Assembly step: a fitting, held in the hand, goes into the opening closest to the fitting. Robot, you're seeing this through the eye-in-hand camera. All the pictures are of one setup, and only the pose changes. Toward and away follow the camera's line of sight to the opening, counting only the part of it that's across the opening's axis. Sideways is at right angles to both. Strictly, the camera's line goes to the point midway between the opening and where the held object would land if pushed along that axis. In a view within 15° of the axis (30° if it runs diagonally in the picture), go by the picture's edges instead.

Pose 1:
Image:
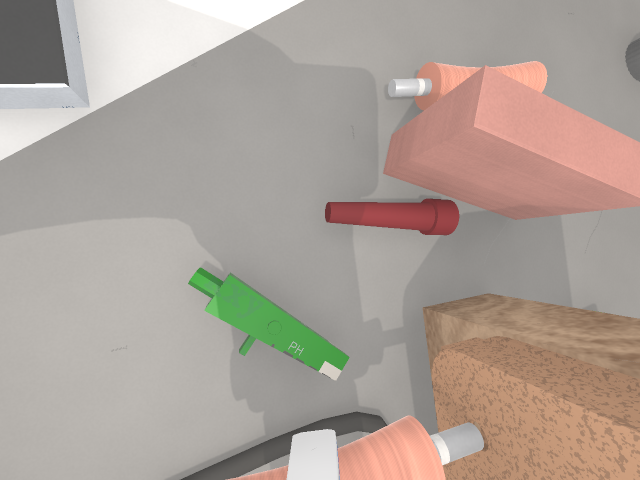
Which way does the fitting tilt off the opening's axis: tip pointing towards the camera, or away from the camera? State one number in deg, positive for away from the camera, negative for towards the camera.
0
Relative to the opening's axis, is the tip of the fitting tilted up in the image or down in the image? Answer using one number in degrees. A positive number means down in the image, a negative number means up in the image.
0
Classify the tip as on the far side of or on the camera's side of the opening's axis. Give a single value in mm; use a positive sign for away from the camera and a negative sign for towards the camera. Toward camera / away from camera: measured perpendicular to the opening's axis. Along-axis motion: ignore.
0.0
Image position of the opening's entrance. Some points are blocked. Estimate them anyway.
(476, 435)
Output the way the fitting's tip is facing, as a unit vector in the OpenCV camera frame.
[0.95, -0.12, 0.27]

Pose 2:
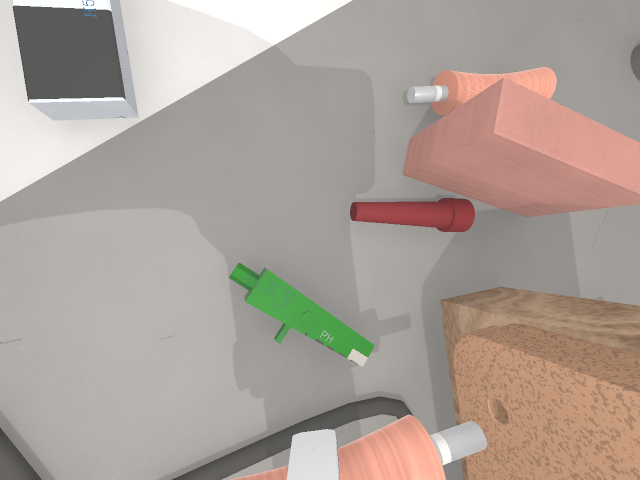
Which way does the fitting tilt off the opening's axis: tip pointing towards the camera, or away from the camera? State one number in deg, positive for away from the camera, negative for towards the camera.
-2
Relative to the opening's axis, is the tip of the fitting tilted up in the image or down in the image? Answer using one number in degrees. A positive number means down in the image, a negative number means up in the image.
0
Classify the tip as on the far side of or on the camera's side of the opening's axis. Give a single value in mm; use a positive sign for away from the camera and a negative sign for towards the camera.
-5.7
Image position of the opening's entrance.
(497, 411)
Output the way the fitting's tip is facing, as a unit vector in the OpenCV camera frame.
[0.96, -0.15, 0.24]

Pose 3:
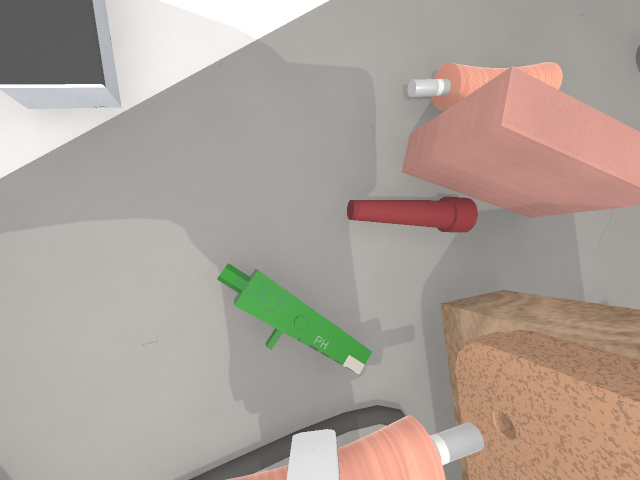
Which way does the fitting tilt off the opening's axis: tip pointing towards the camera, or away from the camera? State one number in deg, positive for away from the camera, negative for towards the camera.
0
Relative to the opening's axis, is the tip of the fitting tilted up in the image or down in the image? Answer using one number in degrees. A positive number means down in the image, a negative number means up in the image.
0
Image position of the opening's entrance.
(503, 424)
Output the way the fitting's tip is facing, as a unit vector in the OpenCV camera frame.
[0.95, -0.12, 0.27]

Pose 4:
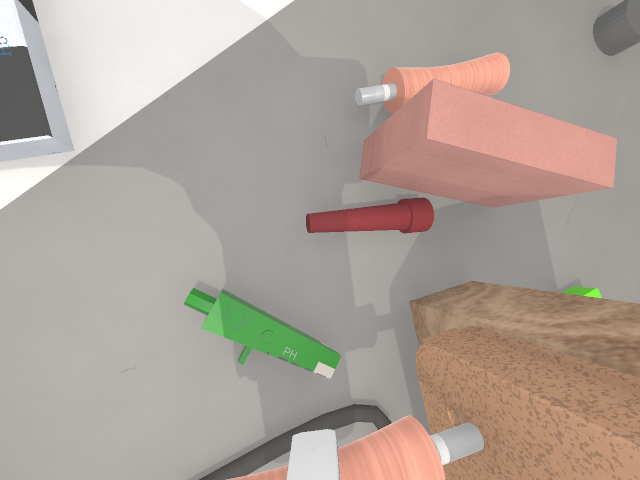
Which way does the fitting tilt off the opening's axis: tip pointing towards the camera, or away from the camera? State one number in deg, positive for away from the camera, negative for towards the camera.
5
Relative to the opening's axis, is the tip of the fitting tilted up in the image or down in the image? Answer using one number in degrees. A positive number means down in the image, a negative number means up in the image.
4
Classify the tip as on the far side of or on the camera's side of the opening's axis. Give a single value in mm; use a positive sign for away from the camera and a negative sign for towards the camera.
-5.9
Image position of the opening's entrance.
(455, 418)
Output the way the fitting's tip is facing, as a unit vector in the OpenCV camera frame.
[0.95, -0.12, 0.27]

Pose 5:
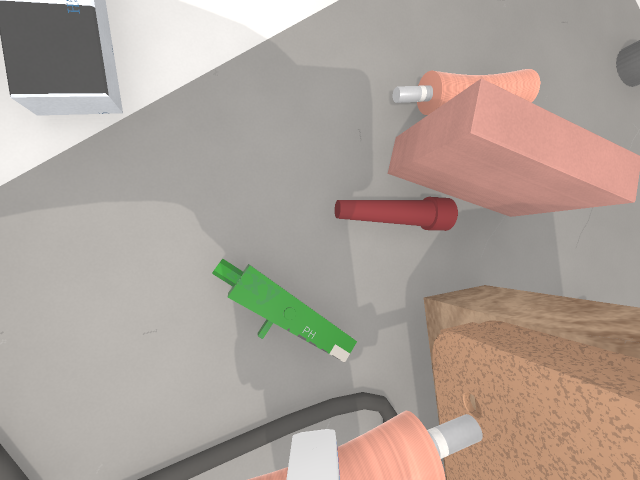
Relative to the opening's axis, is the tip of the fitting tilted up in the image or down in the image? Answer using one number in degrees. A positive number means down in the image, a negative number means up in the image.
-3
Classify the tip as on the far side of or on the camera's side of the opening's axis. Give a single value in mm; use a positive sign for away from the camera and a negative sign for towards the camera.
-7.0
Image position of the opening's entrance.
(472, 405)
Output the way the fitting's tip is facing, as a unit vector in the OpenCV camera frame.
[0.95, -0.18, 0.28]

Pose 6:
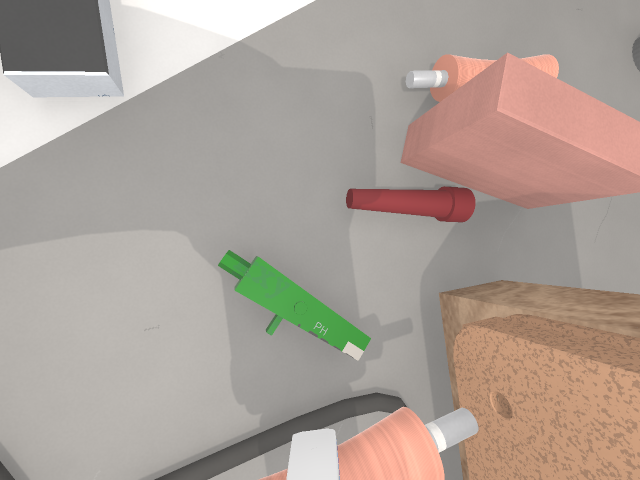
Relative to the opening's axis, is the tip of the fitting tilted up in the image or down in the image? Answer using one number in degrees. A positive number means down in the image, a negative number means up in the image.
-5
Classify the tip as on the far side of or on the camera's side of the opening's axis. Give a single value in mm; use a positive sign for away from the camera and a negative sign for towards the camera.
1.1
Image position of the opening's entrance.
(500, 405)
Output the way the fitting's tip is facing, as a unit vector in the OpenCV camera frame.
[0.93, -0.20, 0.31]

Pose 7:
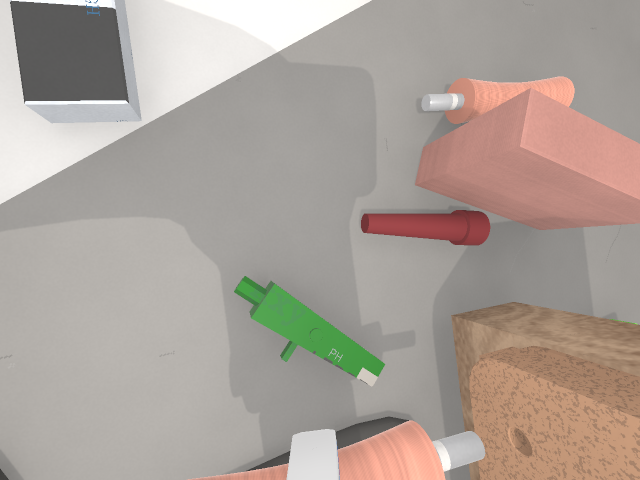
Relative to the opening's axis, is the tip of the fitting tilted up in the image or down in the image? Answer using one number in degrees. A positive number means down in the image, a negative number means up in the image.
2
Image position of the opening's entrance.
(519, 441)
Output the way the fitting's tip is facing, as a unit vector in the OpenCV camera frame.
[0.96, -0.07, 0.27]

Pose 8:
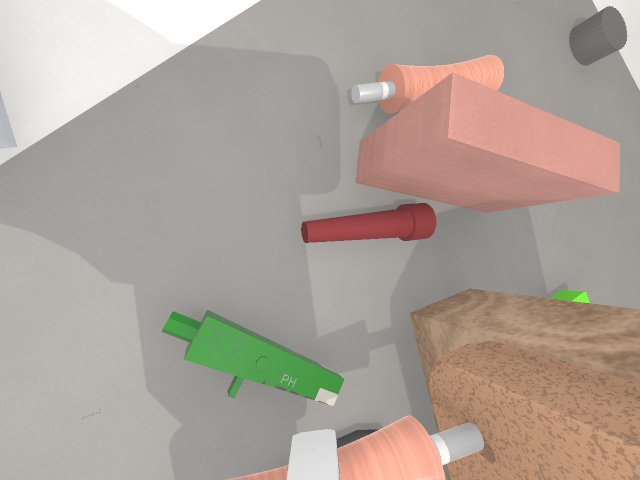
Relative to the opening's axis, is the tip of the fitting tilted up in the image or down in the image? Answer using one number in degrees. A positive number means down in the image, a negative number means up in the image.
8
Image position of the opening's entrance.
(482, 447)
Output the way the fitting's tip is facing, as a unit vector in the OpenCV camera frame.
[0.95, -0.12, 0.27]
